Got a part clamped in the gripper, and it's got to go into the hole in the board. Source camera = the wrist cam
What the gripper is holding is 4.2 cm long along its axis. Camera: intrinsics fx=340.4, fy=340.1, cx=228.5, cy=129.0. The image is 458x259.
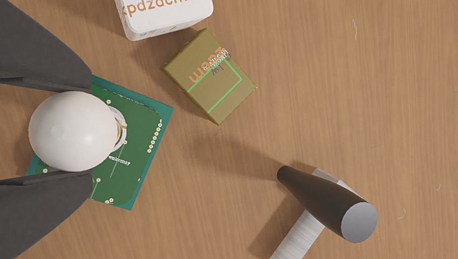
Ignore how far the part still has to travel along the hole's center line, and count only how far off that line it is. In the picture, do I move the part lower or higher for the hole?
Move it lower in the picture.
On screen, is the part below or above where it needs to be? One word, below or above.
above
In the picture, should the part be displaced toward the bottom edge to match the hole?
Yes
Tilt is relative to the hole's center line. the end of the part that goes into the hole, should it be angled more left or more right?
left
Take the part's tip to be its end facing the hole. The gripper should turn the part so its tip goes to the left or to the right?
So the tip goes to the left.
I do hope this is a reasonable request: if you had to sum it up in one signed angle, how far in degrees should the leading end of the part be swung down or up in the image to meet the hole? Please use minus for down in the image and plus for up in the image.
+11°
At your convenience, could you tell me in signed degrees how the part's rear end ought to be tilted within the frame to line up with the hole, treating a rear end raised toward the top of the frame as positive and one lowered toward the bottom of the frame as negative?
-11°
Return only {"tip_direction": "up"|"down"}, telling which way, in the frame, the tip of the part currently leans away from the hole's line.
{"tip_direction": "down"}
